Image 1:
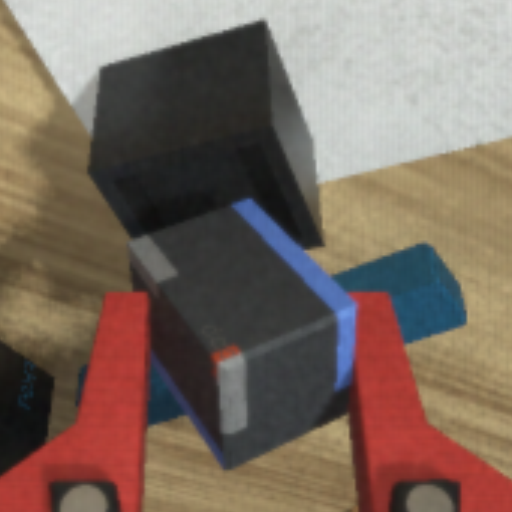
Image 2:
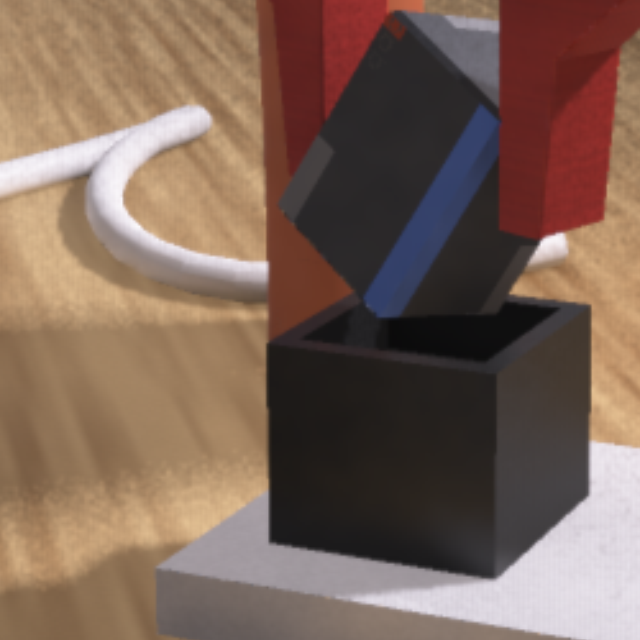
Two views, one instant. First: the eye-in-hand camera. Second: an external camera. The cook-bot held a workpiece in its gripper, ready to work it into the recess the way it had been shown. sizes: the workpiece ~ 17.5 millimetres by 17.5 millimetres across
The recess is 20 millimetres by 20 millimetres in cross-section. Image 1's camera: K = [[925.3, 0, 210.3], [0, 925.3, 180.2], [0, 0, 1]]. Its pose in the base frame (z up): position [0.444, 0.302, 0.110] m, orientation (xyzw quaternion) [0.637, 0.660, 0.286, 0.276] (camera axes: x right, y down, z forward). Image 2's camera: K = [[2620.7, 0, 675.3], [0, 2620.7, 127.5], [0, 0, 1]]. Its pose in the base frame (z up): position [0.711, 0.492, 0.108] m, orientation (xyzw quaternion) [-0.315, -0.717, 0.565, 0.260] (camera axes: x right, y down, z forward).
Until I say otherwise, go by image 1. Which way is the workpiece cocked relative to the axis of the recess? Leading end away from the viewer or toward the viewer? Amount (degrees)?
14° away

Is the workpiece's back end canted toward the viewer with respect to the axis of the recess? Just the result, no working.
yes

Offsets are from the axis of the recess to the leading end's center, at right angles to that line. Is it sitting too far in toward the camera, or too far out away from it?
Too far out away from it

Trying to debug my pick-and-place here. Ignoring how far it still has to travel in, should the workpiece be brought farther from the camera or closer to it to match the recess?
Closer

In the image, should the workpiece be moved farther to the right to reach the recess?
Yes

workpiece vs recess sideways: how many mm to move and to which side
2.5 mm, right

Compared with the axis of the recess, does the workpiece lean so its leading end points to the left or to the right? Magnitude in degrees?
28° left

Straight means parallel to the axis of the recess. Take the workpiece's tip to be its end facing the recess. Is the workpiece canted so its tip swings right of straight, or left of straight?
Left

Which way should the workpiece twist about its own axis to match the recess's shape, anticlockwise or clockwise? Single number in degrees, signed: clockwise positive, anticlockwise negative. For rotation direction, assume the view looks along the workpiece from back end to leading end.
-20

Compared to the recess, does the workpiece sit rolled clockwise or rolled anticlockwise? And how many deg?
20° clockwise

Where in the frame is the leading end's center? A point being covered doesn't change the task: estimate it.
(192, 269)

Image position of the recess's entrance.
(211, 211)

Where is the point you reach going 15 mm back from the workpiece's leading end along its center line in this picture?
(248, 339)

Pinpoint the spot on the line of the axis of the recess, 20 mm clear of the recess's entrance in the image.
(211, 337)

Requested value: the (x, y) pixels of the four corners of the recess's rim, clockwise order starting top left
(111, 180), (259, 142), (303, 239), (169, 269)

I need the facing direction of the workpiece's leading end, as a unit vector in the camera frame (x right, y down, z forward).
[-0.47, -0.49, 0.74]

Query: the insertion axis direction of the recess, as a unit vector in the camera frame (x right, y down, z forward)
[0.00, -0.73, 0.68]

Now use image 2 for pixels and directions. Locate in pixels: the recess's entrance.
(433, 323)

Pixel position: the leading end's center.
(385, 264)

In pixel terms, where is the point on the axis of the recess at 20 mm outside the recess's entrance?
(432, 131)

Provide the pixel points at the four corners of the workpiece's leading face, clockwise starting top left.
(282, 213), (392, 214), (485, 314), (377, 317)

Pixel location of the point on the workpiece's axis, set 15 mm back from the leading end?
(457, 145)

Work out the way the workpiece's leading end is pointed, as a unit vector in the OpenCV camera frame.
[-0.51, 0.80, 0.33]

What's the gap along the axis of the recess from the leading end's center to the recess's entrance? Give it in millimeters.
6.6 mm

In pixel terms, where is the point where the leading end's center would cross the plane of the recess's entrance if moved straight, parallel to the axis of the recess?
(385, 327)

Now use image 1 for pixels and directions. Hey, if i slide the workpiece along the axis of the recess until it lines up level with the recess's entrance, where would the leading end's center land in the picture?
(192, 231)
